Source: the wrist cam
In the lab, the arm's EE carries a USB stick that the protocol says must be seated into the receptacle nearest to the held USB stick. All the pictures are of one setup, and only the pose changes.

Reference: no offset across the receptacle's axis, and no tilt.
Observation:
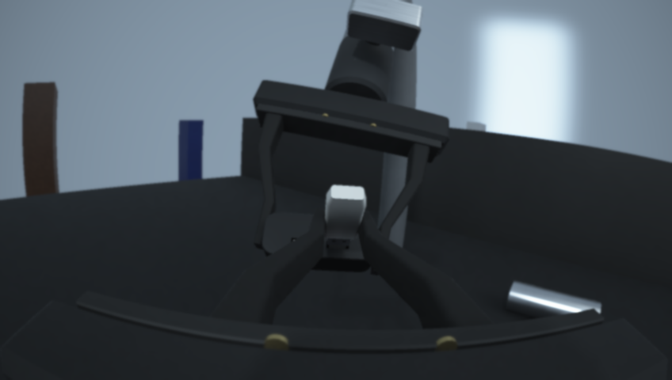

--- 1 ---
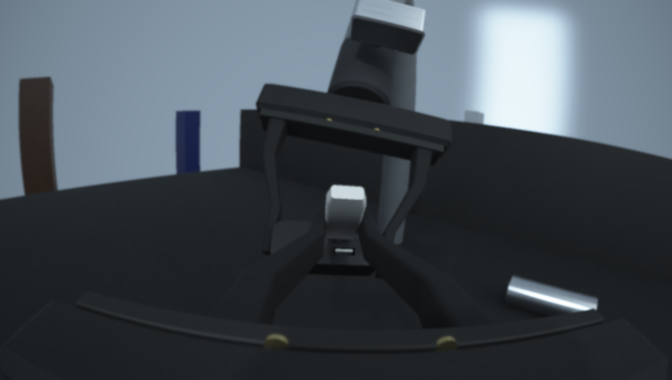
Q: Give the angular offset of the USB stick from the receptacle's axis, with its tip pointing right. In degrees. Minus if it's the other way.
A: 1
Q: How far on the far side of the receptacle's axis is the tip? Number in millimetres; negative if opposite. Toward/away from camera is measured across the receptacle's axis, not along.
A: 1
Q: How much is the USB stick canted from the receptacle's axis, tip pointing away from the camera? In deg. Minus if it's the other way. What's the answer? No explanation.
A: -2

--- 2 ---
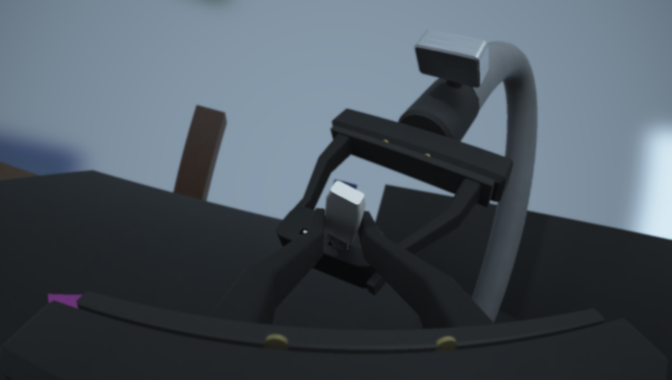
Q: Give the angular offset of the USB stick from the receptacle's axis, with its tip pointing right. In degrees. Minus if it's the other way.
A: -9
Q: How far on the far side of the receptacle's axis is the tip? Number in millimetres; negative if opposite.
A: 0
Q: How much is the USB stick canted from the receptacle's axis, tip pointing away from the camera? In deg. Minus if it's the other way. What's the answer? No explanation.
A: 18

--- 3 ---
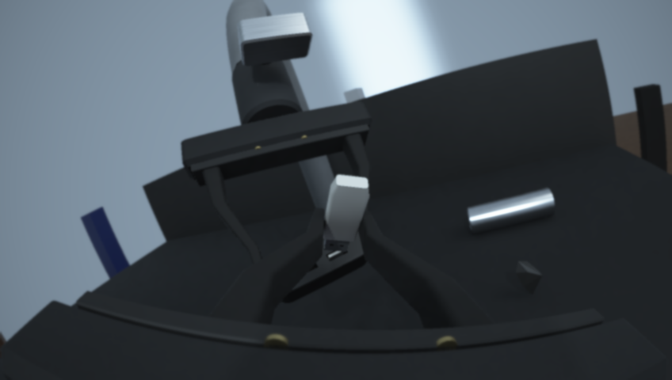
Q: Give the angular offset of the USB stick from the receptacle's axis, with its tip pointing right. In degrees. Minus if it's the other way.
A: -4
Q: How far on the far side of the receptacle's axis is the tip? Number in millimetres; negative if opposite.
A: -4
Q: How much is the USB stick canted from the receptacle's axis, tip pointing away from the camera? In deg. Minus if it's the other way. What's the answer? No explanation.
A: -10
